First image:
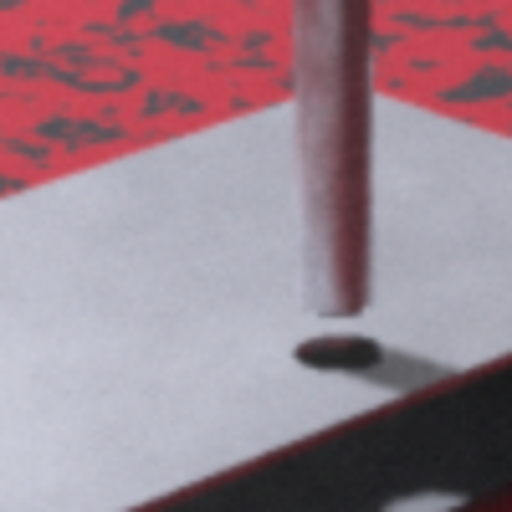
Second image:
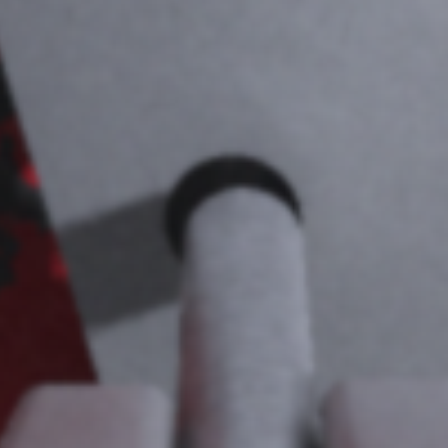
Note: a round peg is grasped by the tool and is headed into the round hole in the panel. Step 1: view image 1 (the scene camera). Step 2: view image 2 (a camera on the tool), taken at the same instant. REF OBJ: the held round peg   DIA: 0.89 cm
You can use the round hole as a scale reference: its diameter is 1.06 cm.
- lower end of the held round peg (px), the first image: (336, 305)
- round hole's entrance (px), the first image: (340, 352)
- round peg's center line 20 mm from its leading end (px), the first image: (334, 137)
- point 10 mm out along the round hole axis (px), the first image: (338, 269)
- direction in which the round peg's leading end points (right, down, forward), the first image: [0.02, 0.97, 0.23]
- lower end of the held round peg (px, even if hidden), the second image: (242, 243)
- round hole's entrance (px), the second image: (232, 220)
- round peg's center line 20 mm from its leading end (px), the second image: (244, 330)
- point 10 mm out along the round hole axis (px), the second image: (232, 260)
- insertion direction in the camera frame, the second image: [0.00, -0.32, 0.95]
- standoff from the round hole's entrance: 5 mm
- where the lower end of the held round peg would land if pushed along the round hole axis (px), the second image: (242, 222)
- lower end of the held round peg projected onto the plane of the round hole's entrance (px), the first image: (337, 350)
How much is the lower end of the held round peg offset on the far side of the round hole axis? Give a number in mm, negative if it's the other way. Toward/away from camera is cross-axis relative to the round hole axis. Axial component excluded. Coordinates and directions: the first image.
+1
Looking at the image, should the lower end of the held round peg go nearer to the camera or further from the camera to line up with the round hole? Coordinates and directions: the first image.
nearer
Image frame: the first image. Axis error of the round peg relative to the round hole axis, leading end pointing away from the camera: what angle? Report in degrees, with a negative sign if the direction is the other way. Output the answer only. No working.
0
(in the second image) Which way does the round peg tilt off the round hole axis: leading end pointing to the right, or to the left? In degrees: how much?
0°
